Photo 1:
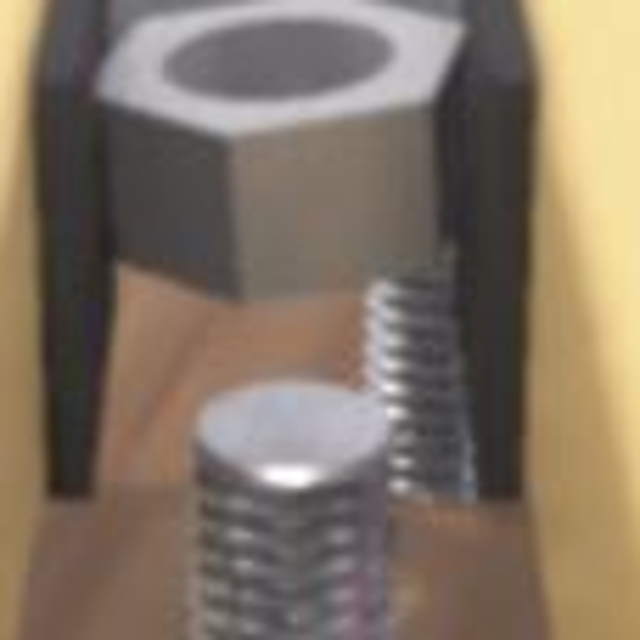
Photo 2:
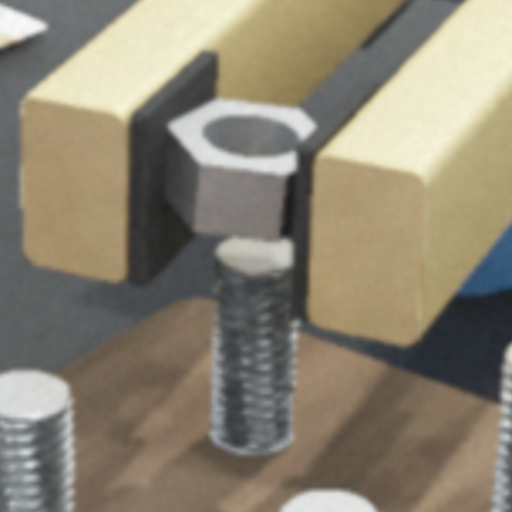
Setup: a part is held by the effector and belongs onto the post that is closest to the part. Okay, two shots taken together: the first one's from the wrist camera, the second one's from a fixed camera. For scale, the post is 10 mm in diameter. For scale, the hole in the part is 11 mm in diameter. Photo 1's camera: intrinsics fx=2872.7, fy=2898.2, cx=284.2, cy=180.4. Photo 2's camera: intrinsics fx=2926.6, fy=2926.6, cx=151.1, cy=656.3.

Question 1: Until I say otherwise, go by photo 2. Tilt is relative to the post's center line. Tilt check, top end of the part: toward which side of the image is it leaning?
Right
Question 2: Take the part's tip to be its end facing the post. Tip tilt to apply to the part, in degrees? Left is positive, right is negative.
-4°
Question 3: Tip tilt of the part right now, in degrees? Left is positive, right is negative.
+4°
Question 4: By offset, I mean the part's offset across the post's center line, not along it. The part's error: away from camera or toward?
Toward the camera.
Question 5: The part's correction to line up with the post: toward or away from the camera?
Away
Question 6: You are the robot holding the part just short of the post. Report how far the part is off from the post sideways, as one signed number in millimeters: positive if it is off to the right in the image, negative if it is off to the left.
-1.7 mm
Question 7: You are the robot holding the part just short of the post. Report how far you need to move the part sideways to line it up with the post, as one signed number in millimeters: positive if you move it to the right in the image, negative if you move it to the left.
+1.7 mm
